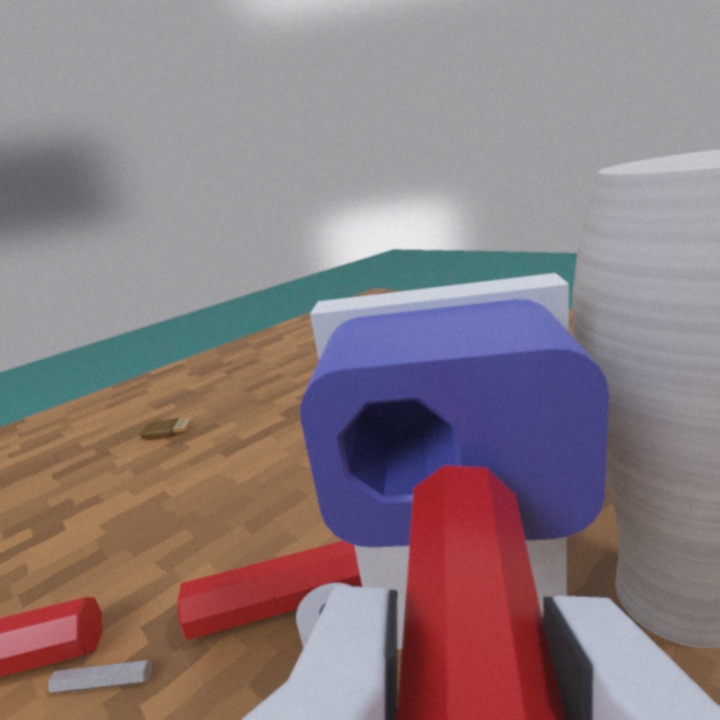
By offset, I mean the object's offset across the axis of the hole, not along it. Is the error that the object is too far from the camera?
Yes
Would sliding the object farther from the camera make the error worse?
Yes
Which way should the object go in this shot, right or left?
It should go left.
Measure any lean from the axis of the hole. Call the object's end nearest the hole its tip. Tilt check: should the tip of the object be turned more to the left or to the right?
left
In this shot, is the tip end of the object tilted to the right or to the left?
It's tilted to the right.
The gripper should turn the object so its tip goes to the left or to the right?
So the tip goes to the left.
